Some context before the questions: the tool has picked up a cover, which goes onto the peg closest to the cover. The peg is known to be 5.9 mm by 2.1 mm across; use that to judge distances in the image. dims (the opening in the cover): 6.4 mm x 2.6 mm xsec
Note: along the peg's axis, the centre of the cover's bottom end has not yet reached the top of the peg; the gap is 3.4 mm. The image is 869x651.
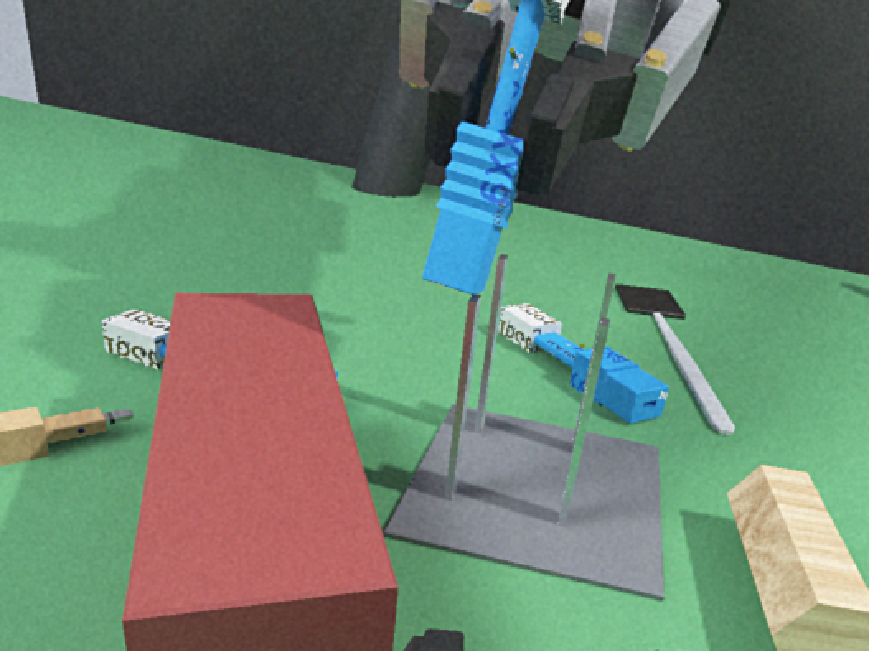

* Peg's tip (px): x=474, y=298
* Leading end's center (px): x=454, y=285
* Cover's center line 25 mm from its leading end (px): x=484, y=178
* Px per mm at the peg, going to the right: 4.1
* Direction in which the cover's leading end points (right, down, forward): [-0.29, 0.93, 0.24]
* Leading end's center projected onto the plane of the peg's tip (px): x=452, y=299
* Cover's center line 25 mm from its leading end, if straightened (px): x=465, y=176
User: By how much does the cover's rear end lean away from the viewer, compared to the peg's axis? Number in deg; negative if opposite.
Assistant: 13
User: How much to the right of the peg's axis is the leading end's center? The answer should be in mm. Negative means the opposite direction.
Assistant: -5.3
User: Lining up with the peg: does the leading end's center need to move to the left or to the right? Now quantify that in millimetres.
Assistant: Right, 5.3 mm
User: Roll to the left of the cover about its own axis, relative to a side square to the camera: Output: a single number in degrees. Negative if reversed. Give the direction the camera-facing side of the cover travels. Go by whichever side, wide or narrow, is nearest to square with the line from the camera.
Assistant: 10
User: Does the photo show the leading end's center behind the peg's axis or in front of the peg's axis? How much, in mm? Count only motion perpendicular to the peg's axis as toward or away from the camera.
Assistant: In front, 2.8 mm
